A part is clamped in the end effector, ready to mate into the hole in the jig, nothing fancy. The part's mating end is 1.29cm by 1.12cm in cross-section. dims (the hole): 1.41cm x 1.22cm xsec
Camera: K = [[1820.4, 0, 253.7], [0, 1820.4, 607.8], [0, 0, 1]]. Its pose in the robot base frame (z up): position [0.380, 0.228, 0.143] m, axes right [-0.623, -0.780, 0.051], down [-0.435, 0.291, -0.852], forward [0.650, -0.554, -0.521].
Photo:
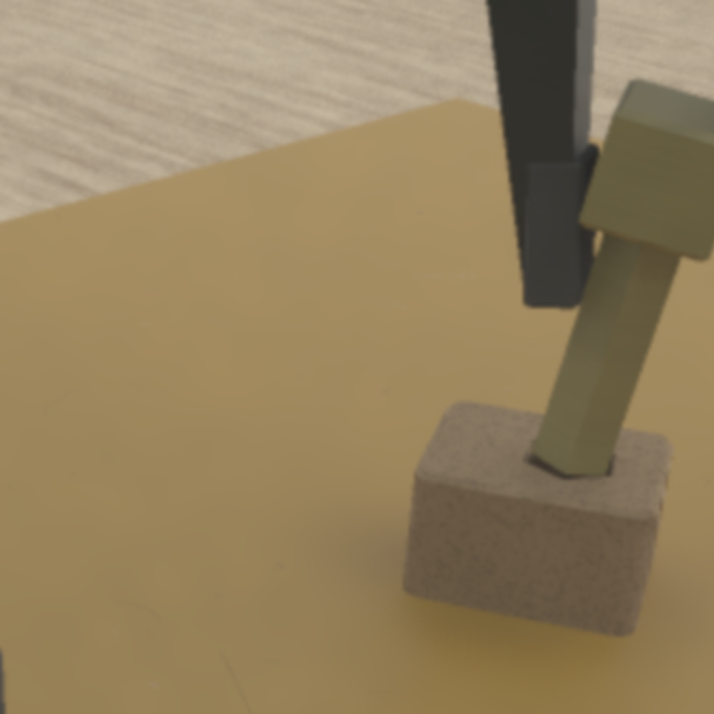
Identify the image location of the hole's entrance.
[570, 458]
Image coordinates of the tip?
[571, 455]
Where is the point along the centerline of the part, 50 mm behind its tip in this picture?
[679, 136]
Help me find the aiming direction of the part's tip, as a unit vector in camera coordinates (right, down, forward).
[-0.20, 0.81, 0.55]
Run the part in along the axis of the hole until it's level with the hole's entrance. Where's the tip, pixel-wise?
[569, 466]
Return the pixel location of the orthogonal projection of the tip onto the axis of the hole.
[572, 447]
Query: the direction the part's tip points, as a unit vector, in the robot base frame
[0.12, 0.09, -0.99]
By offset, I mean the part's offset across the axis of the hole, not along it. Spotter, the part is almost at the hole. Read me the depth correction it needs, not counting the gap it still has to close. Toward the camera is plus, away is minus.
-2.7 mm
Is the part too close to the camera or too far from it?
Too close
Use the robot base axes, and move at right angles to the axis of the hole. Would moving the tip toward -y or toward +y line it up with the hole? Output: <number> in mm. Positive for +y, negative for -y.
-2.1
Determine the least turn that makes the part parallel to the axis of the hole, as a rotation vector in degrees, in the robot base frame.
[-5, 7, 0]
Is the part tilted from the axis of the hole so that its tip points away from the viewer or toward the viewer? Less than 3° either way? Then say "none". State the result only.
none
